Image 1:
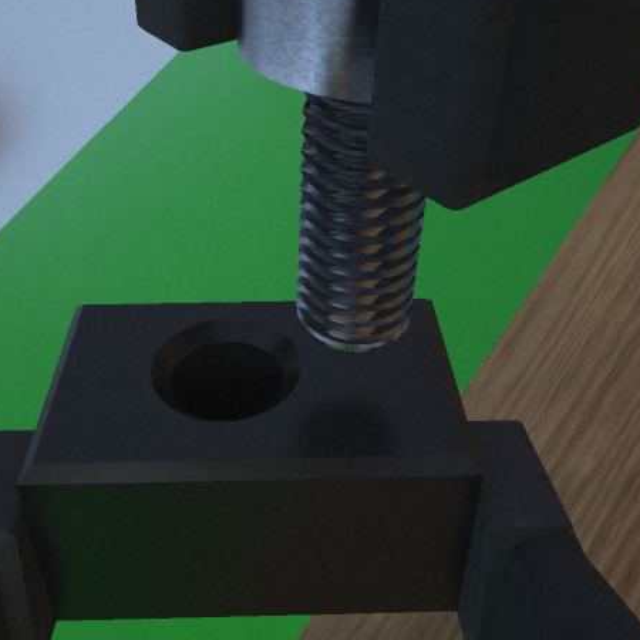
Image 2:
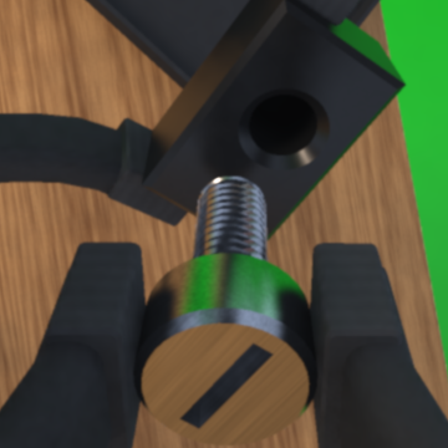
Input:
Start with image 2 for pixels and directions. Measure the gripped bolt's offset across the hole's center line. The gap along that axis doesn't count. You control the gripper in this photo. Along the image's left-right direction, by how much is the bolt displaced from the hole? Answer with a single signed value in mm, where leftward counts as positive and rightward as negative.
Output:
+10.6 mm
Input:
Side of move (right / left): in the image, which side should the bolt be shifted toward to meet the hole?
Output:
Right
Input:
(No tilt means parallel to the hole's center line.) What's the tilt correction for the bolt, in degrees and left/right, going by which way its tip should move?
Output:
2.2° left
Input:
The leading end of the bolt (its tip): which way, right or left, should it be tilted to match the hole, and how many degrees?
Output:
Left, 2.2°
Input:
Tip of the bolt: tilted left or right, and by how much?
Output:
Right by 2.2°
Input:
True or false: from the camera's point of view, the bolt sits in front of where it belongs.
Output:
False
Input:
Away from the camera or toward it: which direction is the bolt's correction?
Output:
Toward the camera.
